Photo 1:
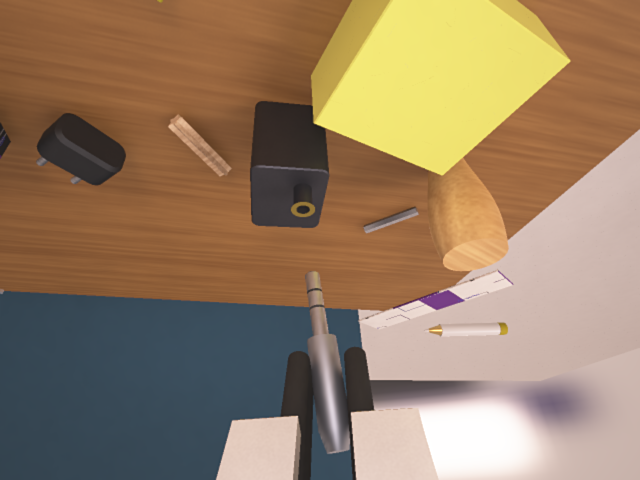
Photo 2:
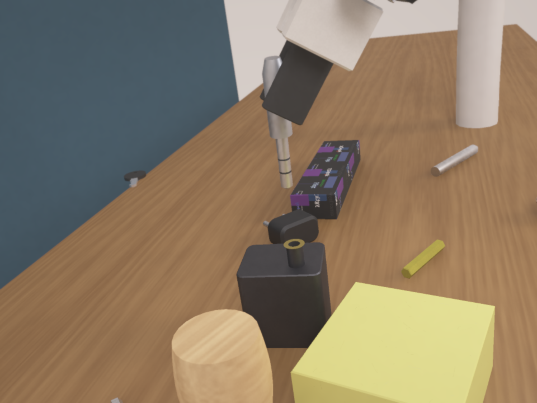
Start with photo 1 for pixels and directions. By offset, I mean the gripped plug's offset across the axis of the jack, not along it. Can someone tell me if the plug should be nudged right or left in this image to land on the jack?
It should be nudged left.
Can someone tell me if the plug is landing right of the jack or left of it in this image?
It's landing right of it.
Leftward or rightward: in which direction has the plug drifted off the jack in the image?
Rightward
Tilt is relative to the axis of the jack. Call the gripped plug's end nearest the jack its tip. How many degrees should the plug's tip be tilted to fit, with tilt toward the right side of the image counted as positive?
5°
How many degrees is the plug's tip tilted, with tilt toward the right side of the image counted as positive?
-5°
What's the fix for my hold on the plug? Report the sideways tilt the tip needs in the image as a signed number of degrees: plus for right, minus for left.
5°
